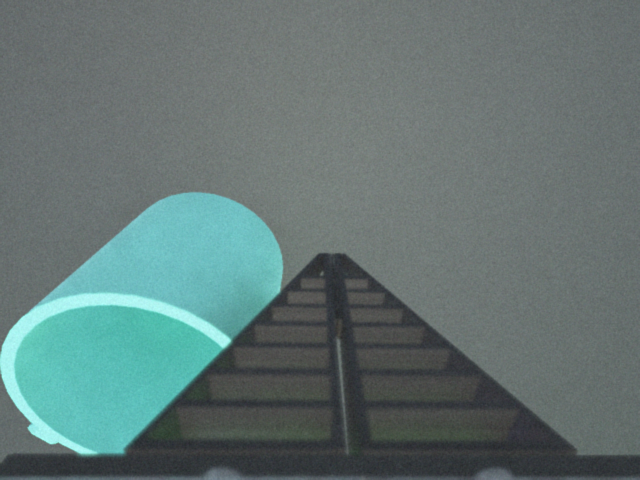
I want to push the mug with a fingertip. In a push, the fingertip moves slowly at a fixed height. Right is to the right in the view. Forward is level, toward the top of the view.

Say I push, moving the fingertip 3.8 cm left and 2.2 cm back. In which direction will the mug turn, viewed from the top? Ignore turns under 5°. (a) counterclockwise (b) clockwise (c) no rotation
c
